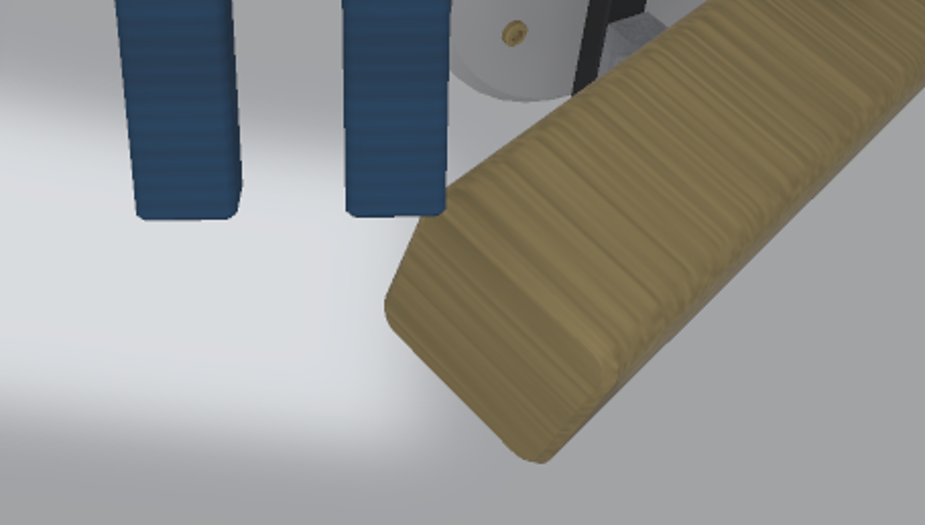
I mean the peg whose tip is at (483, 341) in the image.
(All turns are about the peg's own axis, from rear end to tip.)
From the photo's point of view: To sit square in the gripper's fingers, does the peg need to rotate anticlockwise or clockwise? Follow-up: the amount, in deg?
Anticlockwise, 15°
